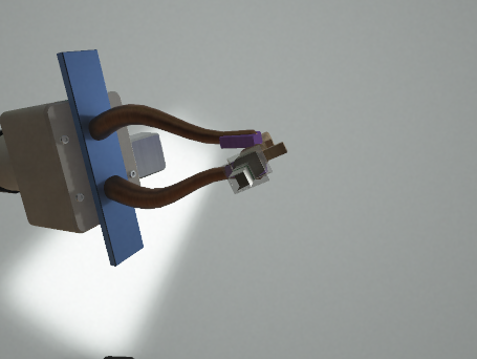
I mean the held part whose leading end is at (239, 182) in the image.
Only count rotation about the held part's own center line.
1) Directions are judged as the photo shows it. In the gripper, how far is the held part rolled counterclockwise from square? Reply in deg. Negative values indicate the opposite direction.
16
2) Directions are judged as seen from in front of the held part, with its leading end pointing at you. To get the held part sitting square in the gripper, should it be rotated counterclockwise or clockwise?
Clockwise
